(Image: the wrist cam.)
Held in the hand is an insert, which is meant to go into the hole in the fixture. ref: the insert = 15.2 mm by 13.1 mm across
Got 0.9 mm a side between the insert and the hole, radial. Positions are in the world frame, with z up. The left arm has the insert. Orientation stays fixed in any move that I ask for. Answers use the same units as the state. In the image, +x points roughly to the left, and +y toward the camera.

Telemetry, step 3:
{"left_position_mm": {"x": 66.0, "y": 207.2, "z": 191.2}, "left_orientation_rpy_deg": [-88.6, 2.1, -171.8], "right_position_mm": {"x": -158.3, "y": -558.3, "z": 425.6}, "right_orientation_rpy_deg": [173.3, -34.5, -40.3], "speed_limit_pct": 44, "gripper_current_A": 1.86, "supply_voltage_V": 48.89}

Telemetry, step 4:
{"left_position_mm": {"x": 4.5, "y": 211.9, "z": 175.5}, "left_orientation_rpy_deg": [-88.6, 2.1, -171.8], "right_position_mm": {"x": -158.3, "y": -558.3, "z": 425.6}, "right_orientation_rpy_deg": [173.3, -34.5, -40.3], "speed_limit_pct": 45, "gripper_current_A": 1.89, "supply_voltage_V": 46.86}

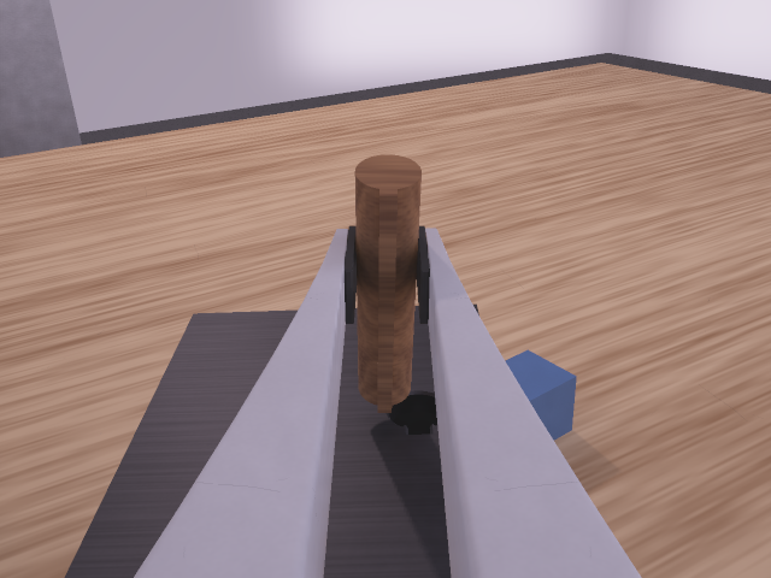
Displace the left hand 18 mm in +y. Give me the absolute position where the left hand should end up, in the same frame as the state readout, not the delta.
{"x": 4.5, "y": 229.9, "z": 175.5}
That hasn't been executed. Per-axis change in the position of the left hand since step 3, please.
{"x": -61.5, "y": 4.7, "z": -15.7}
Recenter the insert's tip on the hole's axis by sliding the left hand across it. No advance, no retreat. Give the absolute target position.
{"x": -3.7, "y": 211.7, "z": 175.5}
